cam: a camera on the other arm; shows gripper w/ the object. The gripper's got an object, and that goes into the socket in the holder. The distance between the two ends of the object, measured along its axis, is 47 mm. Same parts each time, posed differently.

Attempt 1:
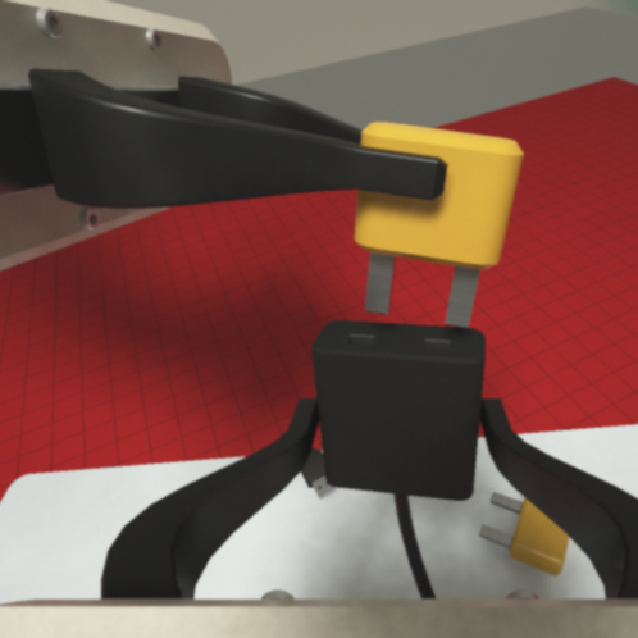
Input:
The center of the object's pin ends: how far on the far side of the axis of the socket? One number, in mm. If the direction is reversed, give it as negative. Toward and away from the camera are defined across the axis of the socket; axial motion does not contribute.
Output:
-0.6
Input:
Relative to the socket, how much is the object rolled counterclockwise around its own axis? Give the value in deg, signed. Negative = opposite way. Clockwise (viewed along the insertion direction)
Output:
0
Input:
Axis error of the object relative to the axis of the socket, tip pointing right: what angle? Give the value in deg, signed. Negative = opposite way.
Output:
-7
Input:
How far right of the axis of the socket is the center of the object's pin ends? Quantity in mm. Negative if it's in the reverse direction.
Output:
5.2
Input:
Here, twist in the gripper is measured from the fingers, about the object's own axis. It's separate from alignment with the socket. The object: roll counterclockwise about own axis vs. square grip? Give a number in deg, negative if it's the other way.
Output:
0
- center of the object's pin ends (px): [416, 317]

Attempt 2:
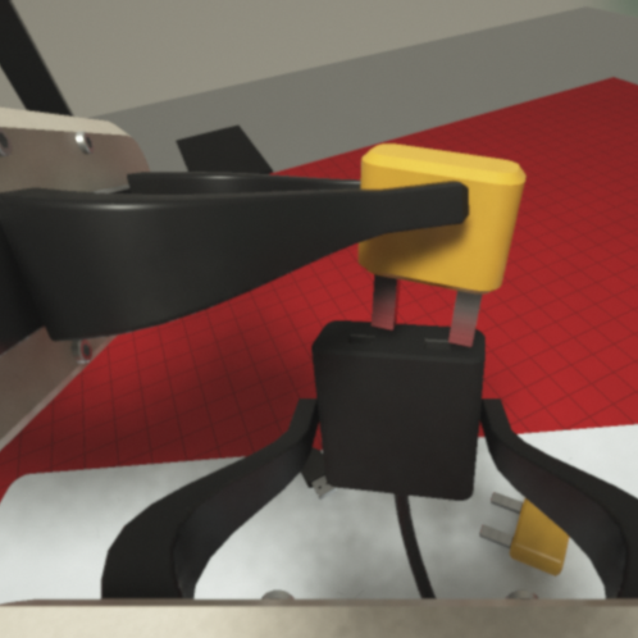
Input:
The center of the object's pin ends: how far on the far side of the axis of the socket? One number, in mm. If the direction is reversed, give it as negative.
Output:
-1.3
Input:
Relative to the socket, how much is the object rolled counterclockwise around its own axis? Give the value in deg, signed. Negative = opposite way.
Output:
-6
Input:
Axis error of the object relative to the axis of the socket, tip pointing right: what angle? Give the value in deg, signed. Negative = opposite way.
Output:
-5
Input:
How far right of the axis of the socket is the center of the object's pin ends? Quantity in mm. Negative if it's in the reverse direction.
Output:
6.6
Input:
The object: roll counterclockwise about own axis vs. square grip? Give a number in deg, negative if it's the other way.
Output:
-24
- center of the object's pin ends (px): [421, 333]

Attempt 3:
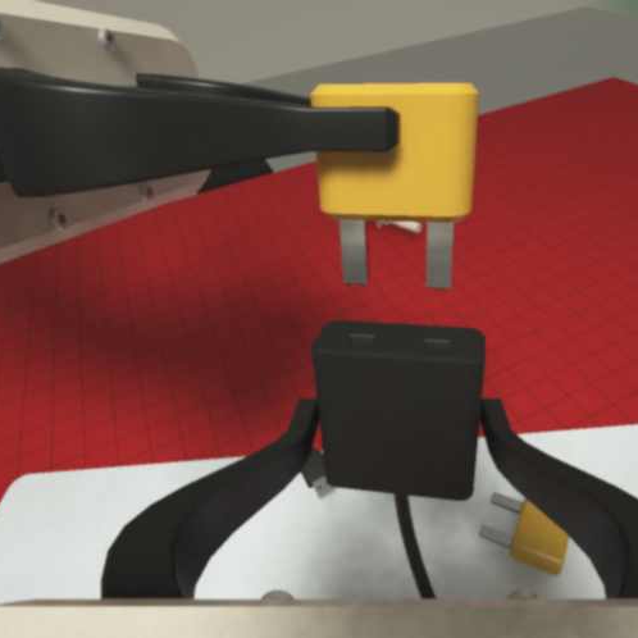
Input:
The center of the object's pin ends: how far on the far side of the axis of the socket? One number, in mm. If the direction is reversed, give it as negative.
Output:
0.0
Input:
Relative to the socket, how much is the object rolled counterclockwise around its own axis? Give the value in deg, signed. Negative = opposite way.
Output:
0
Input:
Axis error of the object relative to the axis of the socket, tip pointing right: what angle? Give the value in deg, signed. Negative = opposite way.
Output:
0
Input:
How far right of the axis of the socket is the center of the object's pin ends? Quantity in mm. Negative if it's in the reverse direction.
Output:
0.0
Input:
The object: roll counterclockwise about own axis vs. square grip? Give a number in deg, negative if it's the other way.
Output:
0
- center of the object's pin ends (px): [397, 284]

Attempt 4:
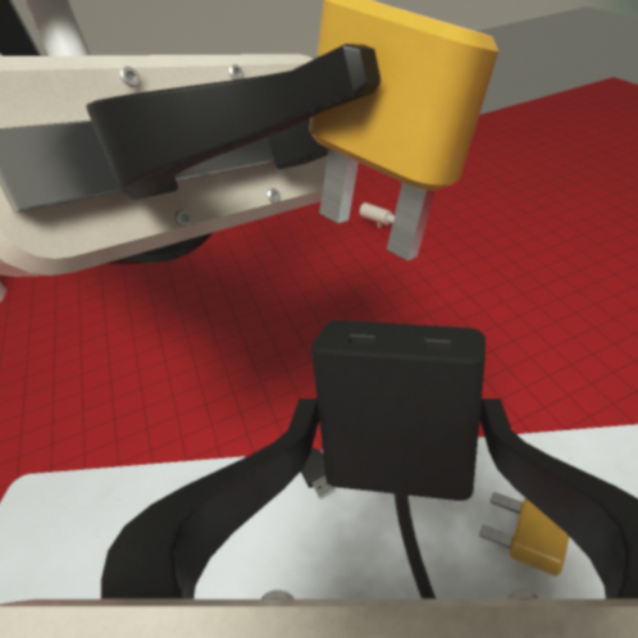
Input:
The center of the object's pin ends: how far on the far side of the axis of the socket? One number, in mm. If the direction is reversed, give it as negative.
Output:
-1.4
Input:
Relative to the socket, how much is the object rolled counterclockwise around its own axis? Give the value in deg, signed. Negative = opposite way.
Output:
-26
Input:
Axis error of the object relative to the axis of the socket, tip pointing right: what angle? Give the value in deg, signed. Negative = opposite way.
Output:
-13
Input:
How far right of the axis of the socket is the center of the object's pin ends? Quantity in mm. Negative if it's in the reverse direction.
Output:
-7.7
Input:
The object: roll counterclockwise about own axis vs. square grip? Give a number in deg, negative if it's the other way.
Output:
3
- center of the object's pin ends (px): [366, 236]

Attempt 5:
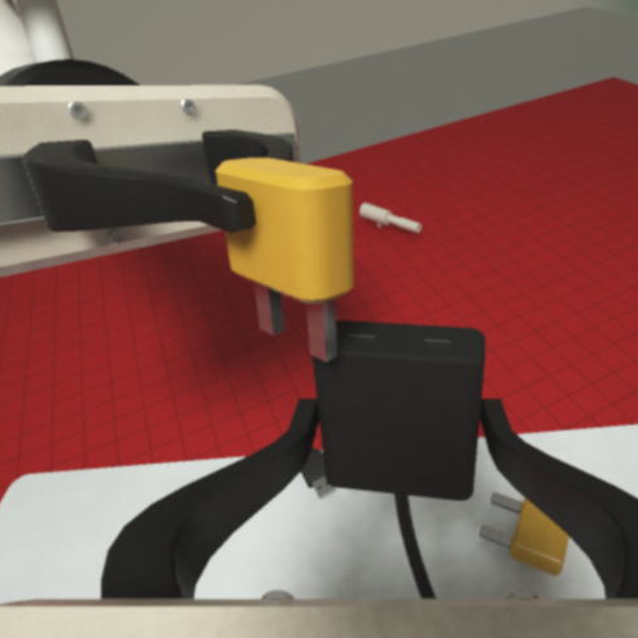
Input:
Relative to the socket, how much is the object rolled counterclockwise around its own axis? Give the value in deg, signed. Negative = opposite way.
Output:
-31
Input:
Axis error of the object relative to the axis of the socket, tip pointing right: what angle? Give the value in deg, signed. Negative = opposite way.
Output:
-2
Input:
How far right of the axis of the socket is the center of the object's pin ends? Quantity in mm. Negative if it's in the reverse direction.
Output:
-28.3
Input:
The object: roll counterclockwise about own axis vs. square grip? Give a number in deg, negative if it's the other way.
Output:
4
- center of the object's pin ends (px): [296, 343]

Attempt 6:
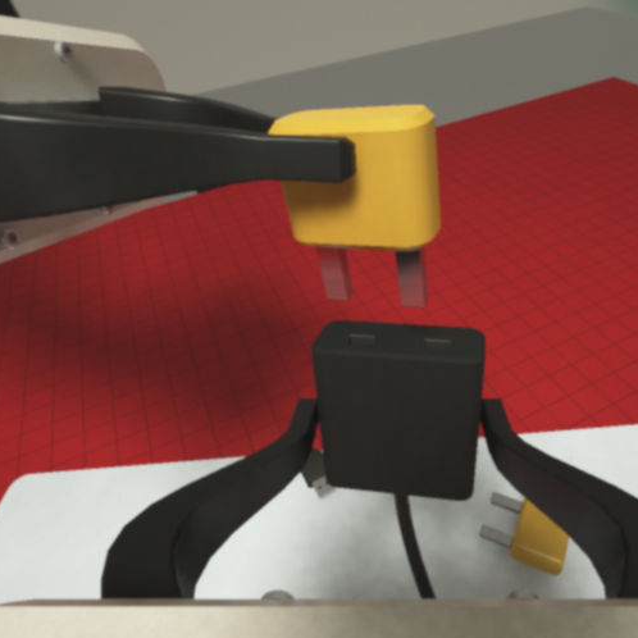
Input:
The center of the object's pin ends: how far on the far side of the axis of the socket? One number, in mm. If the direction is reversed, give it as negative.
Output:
1.1
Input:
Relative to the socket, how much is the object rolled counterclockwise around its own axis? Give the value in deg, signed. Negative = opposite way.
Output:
-11
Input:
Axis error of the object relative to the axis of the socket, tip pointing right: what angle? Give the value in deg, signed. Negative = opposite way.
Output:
6
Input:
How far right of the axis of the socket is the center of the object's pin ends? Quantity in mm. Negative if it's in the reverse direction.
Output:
-5.6
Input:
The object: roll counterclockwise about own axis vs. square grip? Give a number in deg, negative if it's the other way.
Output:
-13
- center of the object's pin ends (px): [377, 300]

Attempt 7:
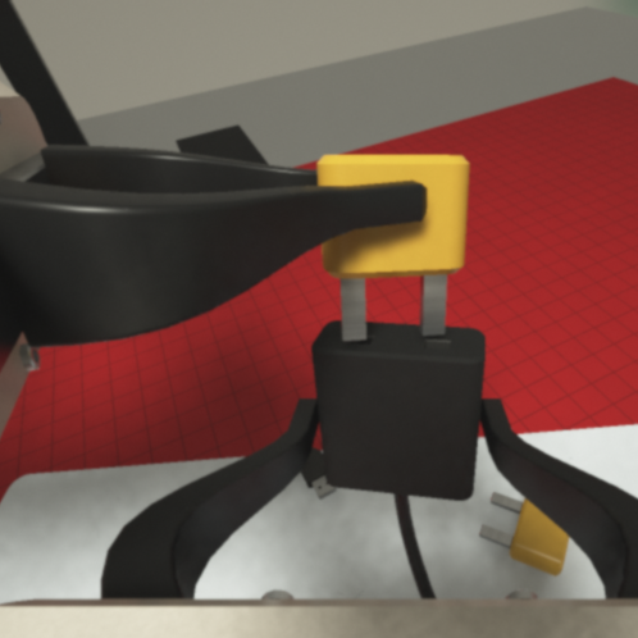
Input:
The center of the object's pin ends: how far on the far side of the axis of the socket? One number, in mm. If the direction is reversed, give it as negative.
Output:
-1.8
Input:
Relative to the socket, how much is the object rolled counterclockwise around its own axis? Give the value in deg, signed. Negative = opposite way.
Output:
20
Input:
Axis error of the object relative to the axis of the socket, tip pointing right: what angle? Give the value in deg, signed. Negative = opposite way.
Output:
-1
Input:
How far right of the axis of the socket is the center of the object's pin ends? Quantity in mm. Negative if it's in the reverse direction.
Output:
-1.3
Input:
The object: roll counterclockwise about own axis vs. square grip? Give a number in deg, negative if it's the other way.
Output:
-14
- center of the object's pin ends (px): [393, 336]

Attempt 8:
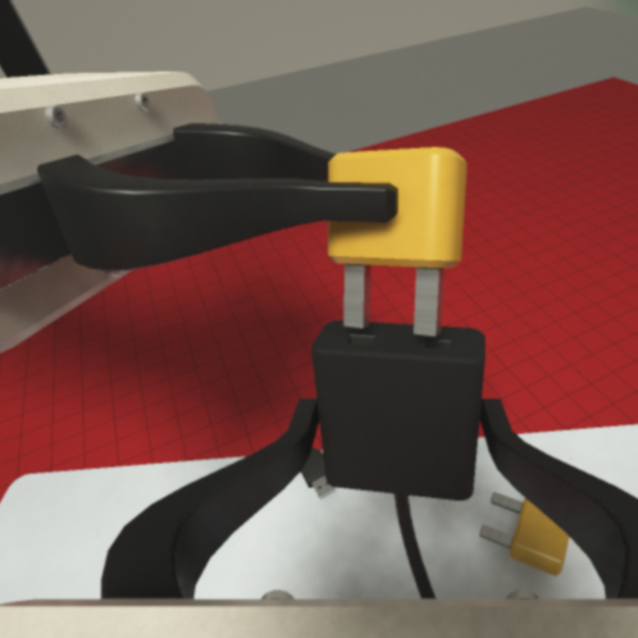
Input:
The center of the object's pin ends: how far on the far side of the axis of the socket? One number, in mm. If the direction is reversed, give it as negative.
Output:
0.4
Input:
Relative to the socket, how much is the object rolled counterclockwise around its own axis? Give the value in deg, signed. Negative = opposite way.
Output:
-16
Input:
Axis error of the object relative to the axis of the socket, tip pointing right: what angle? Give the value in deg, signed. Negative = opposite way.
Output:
-3
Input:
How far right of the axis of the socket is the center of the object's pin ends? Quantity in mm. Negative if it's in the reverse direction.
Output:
-2.0
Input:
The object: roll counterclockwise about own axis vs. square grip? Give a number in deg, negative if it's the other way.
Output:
-16
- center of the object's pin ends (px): [390, 331]
